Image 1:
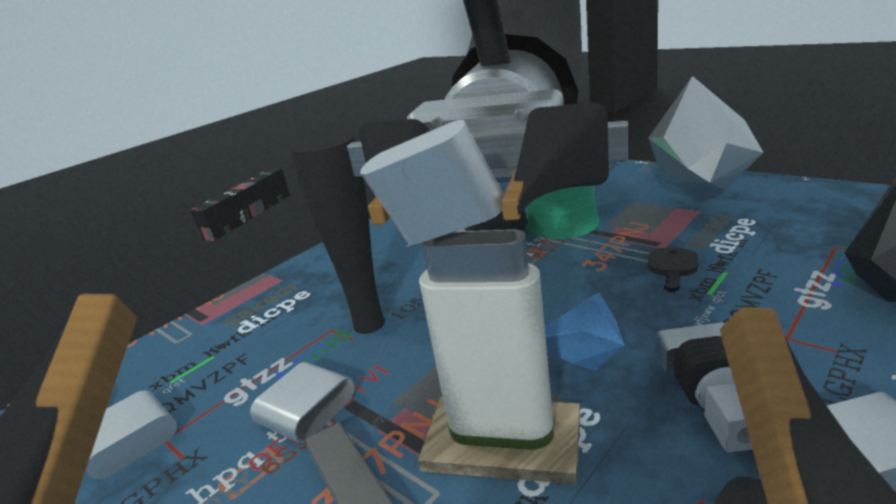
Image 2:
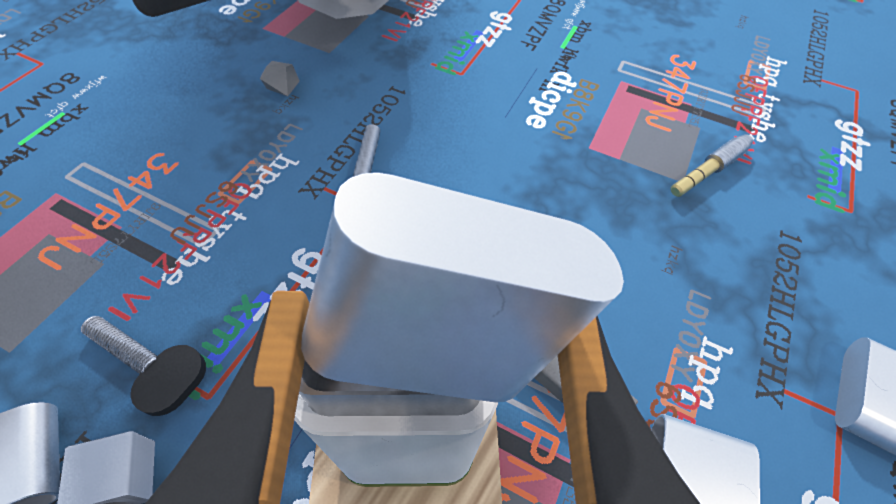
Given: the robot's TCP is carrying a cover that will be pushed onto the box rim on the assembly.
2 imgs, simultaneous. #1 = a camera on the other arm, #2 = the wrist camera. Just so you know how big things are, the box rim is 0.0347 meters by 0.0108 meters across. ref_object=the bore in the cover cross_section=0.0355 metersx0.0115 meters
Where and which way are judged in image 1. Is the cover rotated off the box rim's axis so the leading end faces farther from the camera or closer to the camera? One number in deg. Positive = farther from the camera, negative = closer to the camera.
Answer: 4.0

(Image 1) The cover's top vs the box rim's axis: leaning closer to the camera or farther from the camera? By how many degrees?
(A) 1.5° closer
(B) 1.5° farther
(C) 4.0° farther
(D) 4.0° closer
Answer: D

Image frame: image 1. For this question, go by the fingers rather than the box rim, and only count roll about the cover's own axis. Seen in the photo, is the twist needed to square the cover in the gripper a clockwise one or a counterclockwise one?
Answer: It's a clockwise twist.

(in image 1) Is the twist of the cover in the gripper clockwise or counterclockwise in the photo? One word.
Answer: counterclockwise

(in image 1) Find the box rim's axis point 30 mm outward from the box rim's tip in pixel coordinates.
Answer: (459, 150)

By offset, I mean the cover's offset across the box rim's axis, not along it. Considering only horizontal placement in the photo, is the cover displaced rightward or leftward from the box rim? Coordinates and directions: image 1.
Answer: It's displaced leftward.

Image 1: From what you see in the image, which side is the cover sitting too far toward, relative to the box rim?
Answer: The left

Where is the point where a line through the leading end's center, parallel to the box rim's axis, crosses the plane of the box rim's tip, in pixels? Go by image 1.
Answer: (457, 237)

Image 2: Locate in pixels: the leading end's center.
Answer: (419, 354)

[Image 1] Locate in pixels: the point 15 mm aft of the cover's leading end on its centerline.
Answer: (433, 184)

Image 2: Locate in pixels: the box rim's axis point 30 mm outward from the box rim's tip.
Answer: (373, 278)

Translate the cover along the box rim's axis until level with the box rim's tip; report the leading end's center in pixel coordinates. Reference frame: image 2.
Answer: (419, 366)

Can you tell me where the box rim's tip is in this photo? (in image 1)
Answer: (472, 238)

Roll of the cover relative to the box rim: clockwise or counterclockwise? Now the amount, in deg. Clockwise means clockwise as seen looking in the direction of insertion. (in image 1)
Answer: 1.2° clockwise

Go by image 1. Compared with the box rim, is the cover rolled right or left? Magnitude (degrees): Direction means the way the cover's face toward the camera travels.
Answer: 1.2° left

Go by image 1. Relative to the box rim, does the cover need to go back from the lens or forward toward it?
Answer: Forward toward the lens, 2 mm.

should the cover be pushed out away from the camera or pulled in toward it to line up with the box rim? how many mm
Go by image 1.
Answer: pulled in toward the camera, 2 mm

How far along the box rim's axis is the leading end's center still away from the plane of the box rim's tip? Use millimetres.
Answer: 6 mm

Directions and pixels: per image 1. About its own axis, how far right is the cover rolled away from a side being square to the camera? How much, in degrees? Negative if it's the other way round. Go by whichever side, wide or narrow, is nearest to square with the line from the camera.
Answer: -27.1

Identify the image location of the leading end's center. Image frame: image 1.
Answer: (455, 221)

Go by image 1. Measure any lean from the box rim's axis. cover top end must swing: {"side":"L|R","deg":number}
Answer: {"side":"R","deg":19.8}

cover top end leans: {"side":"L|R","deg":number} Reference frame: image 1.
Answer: {"side":"L","deg":19.8}

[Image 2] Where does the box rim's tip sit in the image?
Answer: (389, 363)

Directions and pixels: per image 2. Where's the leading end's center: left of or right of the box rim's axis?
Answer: Right

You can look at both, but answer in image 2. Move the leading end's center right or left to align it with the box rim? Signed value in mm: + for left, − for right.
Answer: 5
